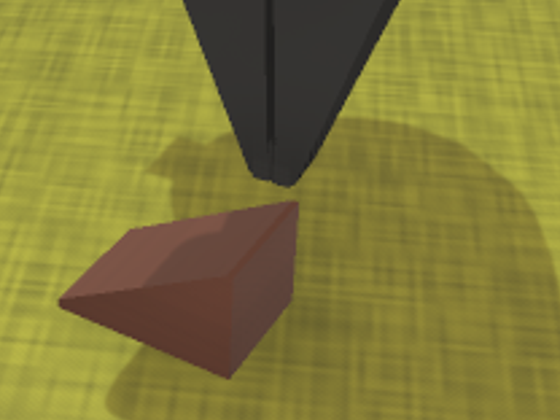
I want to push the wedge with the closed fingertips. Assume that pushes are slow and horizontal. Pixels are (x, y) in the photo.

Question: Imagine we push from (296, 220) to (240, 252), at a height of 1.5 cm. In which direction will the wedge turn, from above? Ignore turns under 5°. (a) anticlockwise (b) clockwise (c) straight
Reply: c
